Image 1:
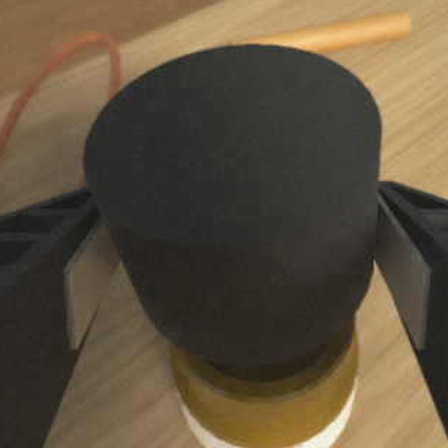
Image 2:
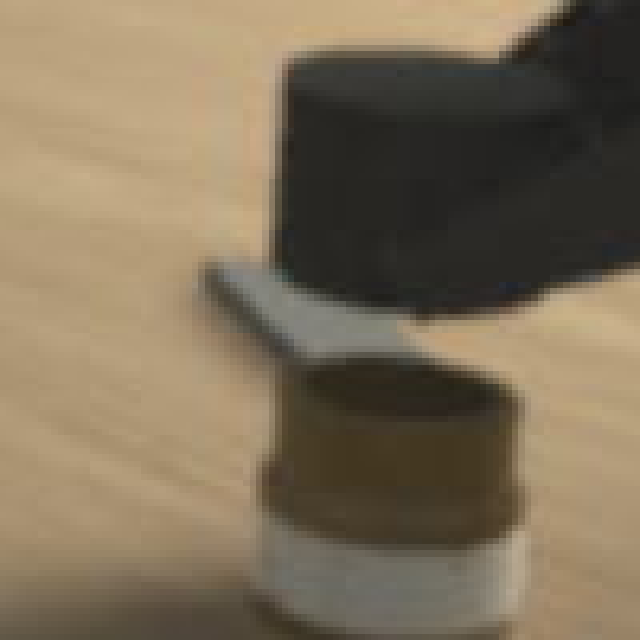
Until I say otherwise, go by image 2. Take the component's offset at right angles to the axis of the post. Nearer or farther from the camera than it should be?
nearer
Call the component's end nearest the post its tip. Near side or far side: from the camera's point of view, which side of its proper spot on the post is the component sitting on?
Near side
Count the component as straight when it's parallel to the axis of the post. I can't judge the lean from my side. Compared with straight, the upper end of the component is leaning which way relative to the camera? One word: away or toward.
toward
